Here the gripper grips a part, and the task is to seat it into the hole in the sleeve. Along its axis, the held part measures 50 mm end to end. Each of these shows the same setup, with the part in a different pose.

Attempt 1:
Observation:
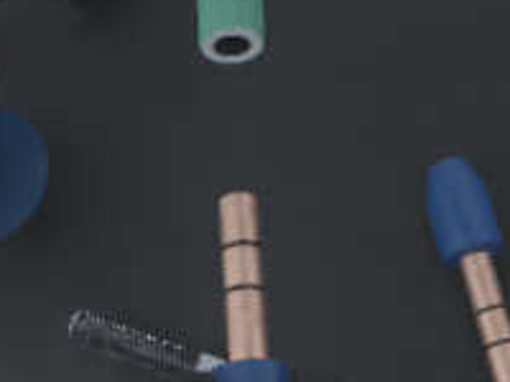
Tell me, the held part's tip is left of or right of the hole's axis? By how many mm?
0.0 mm

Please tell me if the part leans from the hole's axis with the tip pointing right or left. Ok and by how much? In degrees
2° left
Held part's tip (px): (237, 195)

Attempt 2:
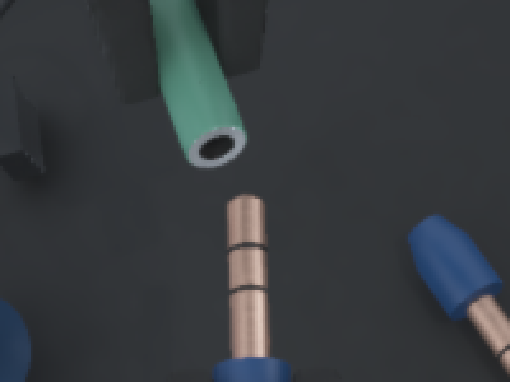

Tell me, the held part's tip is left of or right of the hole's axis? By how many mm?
1.4 mm right

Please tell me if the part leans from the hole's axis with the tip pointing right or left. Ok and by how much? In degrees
17° right
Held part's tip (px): (245, 200)

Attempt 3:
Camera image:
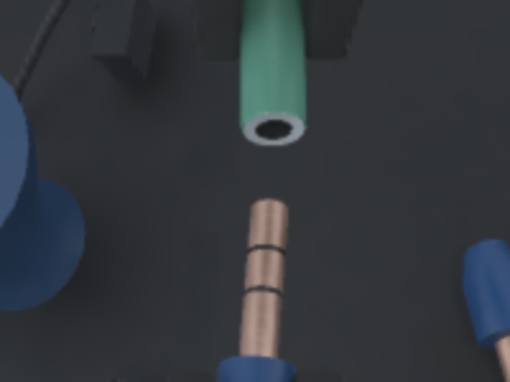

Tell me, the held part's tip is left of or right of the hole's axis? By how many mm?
0.8 mm left

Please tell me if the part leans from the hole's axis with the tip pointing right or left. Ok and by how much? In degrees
5° right
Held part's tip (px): (270, 204)

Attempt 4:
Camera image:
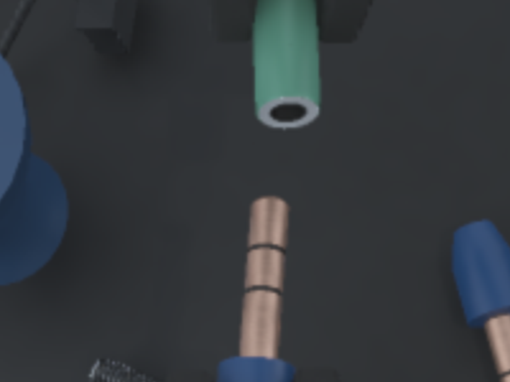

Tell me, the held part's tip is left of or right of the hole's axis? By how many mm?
3.6 mm left

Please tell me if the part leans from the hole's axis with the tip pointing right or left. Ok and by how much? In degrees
6° right
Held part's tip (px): (270, 202)

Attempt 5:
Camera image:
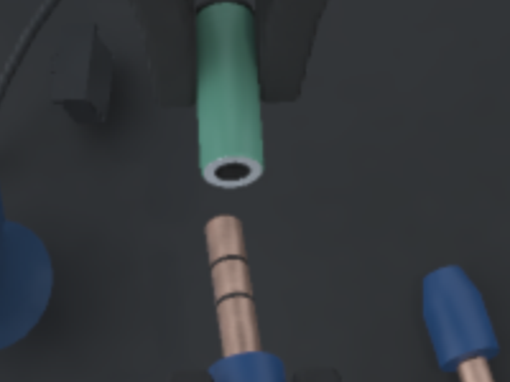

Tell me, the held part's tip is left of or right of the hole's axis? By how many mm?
2.3 mm left

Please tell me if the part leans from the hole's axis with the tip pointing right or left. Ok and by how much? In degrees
5° left
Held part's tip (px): (222, 222)

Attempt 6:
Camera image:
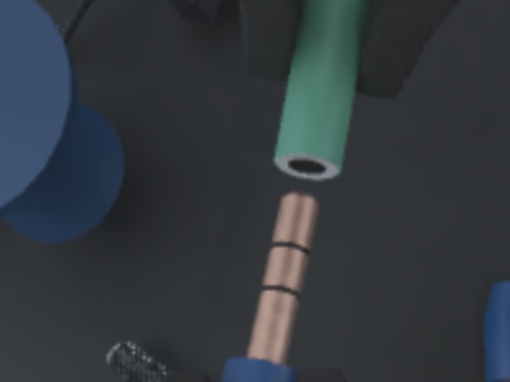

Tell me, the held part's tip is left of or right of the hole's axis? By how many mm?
0.1 mm left

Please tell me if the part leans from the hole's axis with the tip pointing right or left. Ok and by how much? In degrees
2° right
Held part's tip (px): (301, 197)
